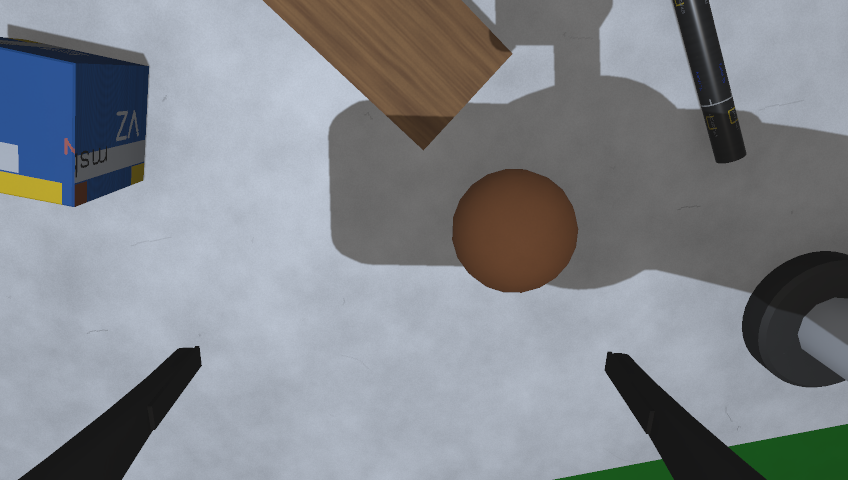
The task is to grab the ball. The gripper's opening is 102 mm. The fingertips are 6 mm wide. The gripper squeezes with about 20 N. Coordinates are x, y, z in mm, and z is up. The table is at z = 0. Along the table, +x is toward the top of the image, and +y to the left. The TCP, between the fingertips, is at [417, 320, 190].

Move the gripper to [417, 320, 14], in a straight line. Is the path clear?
No.

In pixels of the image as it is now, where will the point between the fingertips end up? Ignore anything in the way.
[408, 199]

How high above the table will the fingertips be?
14 mm
